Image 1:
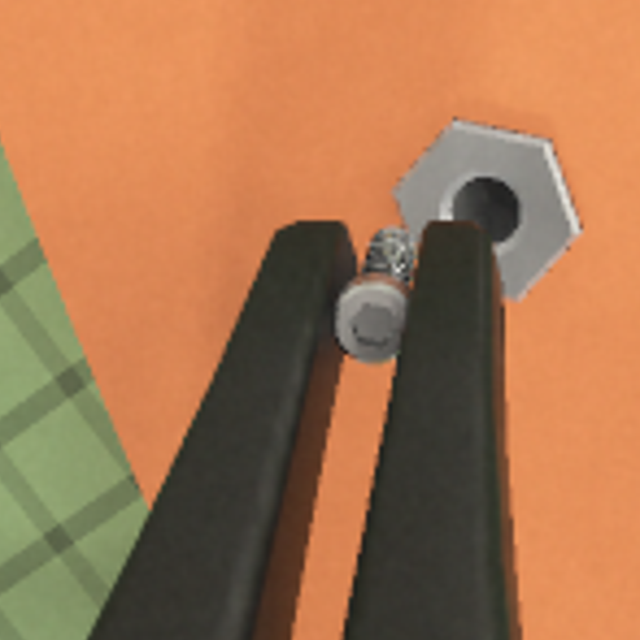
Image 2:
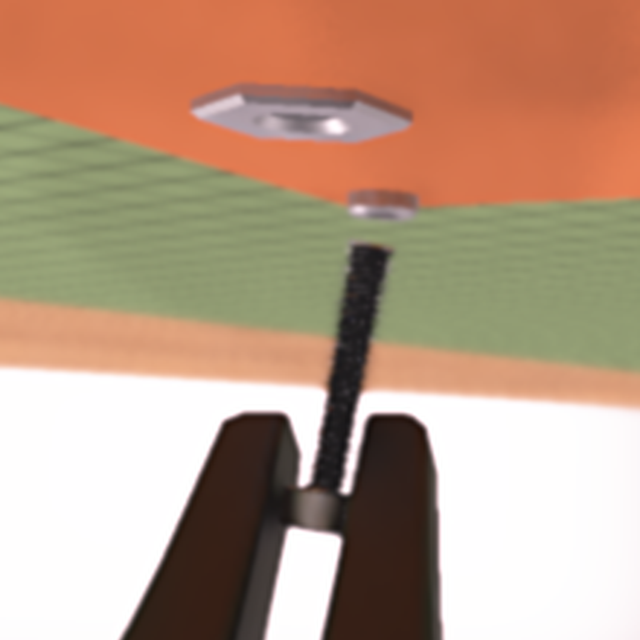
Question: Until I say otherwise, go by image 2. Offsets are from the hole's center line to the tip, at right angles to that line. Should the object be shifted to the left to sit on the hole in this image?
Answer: Yes
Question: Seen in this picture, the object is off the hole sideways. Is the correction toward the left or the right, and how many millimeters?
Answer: Toward the left, 4 mm
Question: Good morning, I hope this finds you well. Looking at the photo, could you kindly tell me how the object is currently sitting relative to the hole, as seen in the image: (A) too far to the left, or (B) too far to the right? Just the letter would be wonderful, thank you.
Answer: B
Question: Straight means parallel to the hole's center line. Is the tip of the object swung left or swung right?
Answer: It's swung right.
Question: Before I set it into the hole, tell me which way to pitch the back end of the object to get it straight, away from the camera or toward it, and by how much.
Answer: Toward the camera by 3°
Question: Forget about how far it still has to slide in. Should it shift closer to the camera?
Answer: No
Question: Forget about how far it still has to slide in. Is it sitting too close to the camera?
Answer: Yes
